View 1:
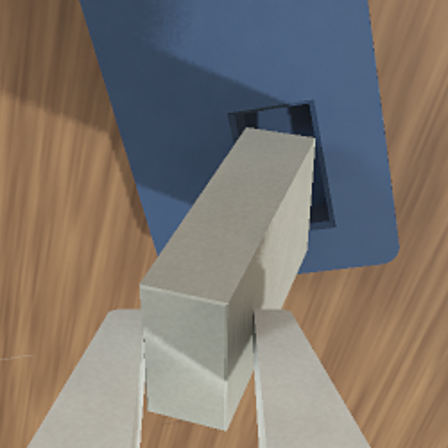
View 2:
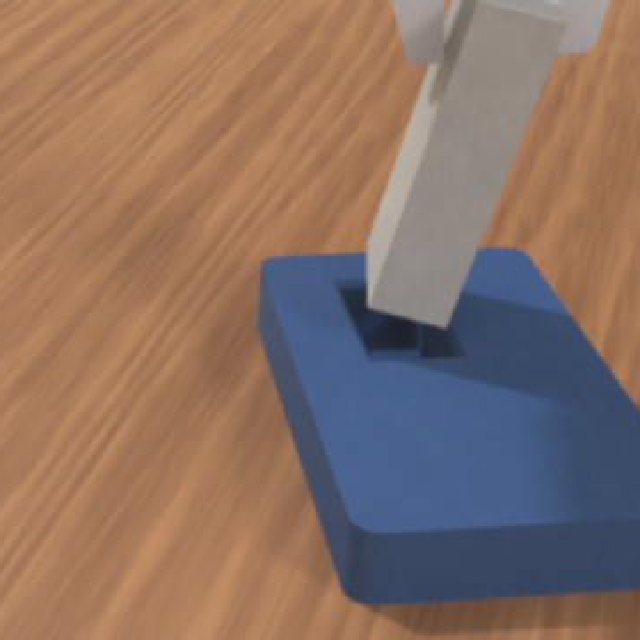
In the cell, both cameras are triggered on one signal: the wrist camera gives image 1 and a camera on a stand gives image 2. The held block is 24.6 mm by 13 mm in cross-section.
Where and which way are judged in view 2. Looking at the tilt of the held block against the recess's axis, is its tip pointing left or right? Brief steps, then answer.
Tip at (404, 285)
30 mm back along its center line: (466, 118)
If it were straight, that would be at (424, 113)
The difference has a component of 42.1 px right
At about 6.55 px/mm, that's 42.1 / 6.55 = 6.4 mm
Its back end leans asin(6.4 / 30) = 12° that way, so its tip points left
So: left

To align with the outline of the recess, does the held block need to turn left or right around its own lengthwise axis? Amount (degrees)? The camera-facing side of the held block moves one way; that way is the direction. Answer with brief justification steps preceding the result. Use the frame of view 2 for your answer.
Across its tip, its midline runs from (366, 275) to (441, 295)
Matched to the recess, that would run from (367, 279) to (440, 291)
So it's rolled about 13° left
So: 13 deg right

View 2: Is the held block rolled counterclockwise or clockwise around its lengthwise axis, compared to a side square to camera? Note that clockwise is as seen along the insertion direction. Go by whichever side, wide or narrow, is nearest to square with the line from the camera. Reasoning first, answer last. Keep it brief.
Across its tip, its midline runs from (366, 275) to (441, 295)
Square to the camera, that would run from (367, 272) to (441, 298)
So it's rolled about 10° counterclockwise
So: counterclockwise
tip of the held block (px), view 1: (278, 189)
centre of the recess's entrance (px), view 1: (283, 172)
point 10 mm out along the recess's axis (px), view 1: (280, 198)
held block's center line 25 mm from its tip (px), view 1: (238, 263)
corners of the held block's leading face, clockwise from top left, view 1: (246, 126), (316, 137), (307, 249), (244, 237)
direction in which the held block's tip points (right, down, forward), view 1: [0.33, -0.54, 0.77]
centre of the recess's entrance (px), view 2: (396, 316)
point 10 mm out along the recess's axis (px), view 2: (403, 264)
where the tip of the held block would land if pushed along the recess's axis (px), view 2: (400, 314)
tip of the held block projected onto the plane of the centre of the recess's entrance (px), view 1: (279, 175)

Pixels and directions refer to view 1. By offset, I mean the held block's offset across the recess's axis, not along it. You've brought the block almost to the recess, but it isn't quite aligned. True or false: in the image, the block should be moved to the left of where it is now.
False
